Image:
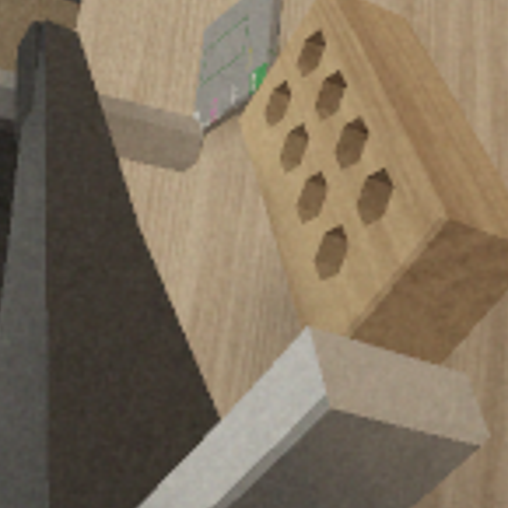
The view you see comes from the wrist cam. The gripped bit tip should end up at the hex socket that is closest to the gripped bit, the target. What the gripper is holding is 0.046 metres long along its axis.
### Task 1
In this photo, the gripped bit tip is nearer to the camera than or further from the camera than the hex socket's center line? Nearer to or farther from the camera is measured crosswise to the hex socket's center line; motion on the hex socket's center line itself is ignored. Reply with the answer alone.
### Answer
further
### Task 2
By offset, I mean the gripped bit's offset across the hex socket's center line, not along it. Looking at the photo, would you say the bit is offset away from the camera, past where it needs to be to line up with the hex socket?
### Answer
Yes
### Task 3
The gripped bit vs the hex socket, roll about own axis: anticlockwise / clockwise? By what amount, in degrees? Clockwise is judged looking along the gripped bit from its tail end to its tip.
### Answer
Hard to tell from this view: somewhere between 8 deg clockwise and 21 deg anticlockwise. I'd look again from closer, or from another side.
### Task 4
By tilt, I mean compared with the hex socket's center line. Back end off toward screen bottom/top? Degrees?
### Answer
Toward screen bottom, 5°
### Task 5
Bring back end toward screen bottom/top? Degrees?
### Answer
Toward screen top, 5°
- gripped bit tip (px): (193, 146)
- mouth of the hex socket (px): (311, 197)
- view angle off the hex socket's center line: 60 deg
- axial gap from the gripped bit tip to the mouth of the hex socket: 22 mm
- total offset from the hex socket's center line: 3 mm
